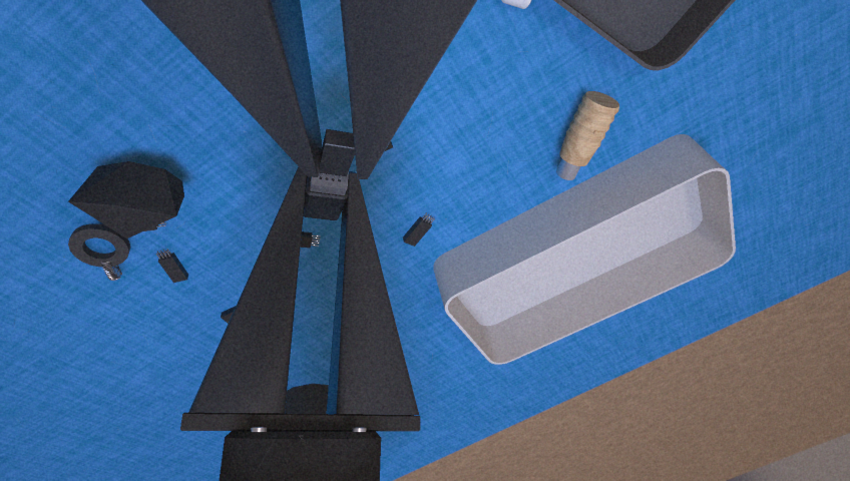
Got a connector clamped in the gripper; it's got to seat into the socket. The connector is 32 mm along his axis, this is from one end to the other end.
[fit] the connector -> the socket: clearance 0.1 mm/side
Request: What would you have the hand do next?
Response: It's lined up and straight, so guide it straight in.

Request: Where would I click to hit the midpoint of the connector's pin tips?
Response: (330, 174)

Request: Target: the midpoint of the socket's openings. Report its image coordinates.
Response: (330, 176)

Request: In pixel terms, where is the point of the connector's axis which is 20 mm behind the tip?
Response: (337, 153)

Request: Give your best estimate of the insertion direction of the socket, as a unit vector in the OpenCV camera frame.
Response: [-0.29, 0.27, 0.92]

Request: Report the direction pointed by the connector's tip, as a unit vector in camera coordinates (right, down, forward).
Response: [-0.29, 0.27, 0.92]

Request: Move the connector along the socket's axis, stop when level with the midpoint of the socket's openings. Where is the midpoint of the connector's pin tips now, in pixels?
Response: (330, 176)
